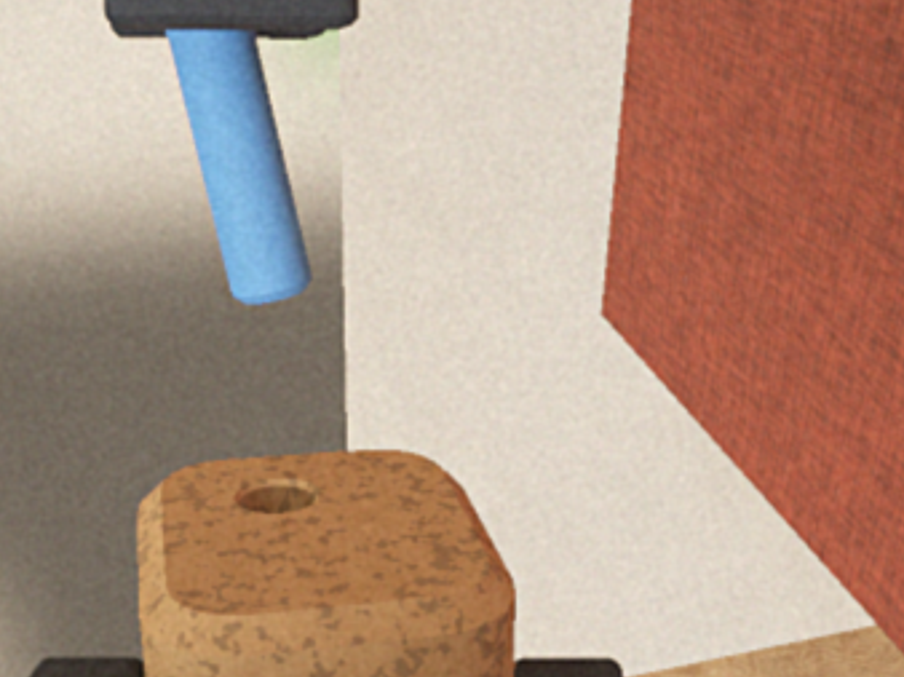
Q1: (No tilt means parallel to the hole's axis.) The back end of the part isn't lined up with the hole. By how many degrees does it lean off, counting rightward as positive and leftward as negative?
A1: -11°

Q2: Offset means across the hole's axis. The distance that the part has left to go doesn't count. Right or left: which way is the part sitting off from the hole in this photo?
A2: right

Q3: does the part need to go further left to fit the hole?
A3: yes

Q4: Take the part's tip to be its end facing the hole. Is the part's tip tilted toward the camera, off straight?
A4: Yes.

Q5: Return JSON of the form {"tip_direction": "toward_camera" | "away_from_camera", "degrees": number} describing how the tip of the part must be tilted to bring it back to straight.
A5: {"tip_direction": "away_from_camera", "degrees": 7}

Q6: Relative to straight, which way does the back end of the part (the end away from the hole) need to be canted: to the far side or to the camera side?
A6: Camera side

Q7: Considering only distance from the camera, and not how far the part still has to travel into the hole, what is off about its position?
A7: It is too close to the camera

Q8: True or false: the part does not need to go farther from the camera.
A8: False
